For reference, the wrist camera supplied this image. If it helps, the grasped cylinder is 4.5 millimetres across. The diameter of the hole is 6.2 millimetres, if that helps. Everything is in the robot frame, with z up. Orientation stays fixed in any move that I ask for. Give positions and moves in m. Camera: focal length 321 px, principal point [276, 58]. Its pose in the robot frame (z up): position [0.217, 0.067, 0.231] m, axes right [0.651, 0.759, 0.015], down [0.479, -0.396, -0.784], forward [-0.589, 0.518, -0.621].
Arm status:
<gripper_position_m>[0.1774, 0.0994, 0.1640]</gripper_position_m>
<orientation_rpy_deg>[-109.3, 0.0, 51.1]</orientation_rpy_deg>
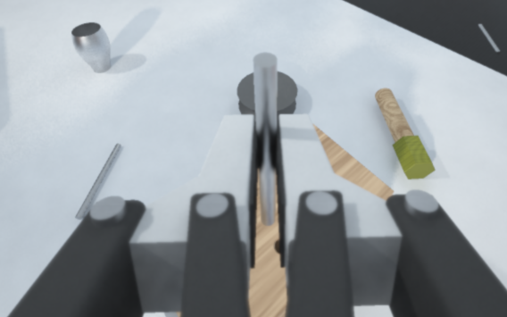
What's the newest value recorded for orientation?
[-109.3, 0.0, 51.1]
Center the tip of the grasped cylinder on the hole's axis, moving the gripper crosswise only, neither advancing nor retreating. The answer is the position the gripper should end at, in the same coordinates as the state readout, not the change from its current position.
[0.1756, 0.1081, 0.1640]
